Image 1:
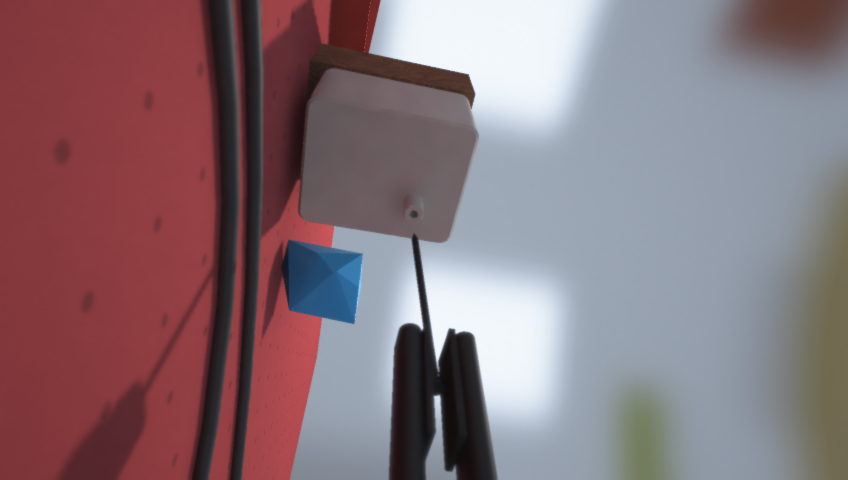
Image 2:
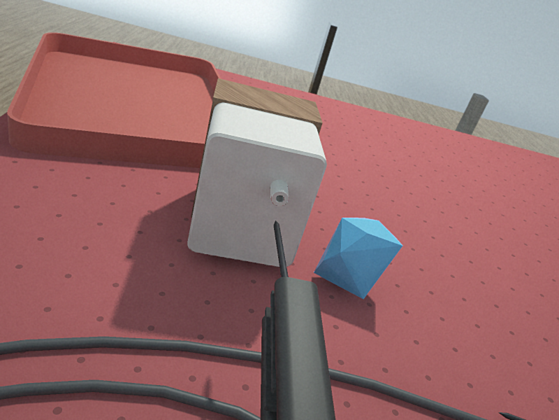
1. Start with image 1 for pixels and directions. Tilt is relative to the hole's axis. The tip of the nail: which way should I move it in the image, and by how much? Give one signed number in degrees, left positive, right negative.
-4°

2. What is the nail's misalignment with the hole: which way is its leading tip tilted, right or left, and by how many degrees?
Left, 4 degrees

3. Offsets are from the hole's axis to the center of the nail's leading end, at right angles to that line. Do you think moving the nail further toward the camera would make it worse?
Yes

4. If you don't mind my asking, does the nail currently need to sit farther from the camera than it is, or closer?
farther

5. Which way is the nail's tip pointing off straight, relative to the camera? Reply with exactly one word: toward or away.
toward
